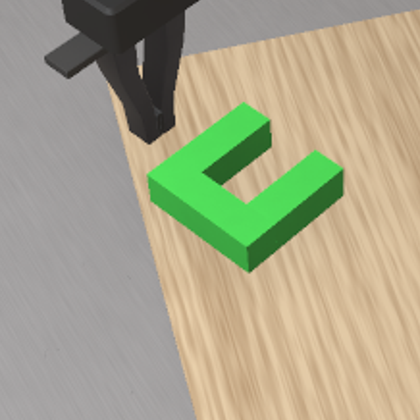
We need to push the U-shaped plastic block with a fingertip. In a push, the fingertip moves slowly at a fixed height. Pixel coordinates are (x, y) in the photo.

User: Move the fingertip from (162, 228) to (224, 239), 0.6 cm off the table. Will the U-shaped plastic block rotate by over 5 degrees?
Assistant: Yes
